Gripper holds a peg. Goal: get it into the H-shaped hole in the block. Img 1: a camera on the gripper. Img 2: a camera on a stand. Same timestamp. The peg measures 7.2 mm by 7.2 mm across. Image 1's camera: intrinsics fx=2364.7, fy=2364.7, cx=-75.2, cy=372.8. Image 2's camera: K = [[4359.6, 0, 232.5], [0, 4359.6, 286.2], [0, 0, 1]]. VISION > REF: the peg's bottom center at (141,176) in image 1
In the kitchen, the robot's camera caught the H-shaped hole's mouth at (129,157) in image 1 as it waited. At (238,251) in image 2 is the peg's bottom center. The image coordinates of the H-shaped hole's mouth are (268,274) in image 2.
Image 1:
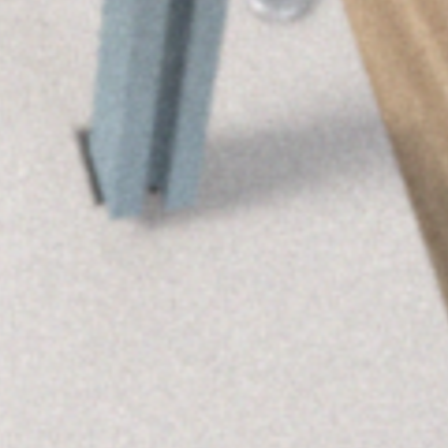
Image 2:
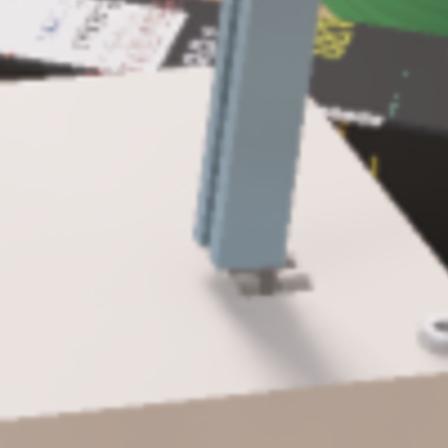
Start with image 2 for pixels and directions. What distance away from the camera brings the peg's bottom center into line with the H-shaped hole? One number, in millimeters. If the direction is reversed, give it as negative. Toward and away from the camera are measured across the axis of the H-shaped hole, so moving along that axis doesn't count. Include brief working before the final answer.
Image 2: bottom at (238,251), H-shaped hole at (268,274)
Image 1: bottom at (141,176), H-shaped hole at (129,157)
Let g be the gap along the axis, d the offset away from image 2's camera, and s the offset to the right in image 2
s ≈ -3.2 mm
In image 2 it looks 2.0 mm out along the axis: 0.88 g + 0.47 d = 2.0
In image 1 it looks 1.3 mm across the axis (right is positive): -1.0 d - 0.02 s = 1.3
Solving: g = 2.9 mm, d = -1.2 mm
Final answer: 1.2
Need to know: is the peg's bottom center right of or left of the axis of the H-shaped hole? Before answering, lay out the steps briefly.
Bottom at (238,251), H-shaped hole at (268,274)
Gap along the axis ≈ 2.9 mm
Pushed straight in, it lands at (235,277)
Its miss has a component of 32.2 px left
Scale that way ≈ 10.01 px/mm
Offset = 32.2 / 10.01 = 3.2 mm
Final answer: Left
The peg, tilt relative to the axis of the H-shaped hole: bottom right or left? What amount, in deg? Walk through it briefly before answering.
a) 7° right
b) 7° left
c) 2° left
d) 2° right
Bottom at (238,251)
20 mm back along its center line: (261,69)
If it were straight, that would be at (254,70)
The difference has a component of 7.7 px right
At about 10.27 px/mm, that's 7.7 / 10.27 = 0.7 mm
Its top leans asin(0.7 / 20) = 2° that way, so its bottom points left
Final answer: c
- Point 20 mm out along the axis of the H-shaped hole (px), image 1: (149,35)
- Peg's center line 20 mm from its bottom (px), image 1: (158,45)
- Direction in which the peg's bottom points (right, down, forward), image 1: [0.02, 0.42, 0.91]
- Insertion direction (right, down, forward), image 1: [0.00, 0.39, 0.92]
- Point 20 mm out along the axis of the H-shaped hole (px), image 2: (285,94)
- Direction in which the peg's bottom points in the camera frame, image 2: [-0.12, 0.88, 0.45]
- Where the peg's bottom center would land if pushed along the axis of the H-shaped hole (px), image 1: (138,192)
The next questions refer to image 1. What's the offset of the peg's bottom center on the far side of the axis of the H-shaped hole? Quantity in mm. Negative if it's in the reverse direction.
-3.2
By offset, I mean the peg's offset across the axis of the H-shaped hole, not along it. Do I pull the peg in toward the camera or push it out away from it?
Push it out away from the camera, 3.2 mm.
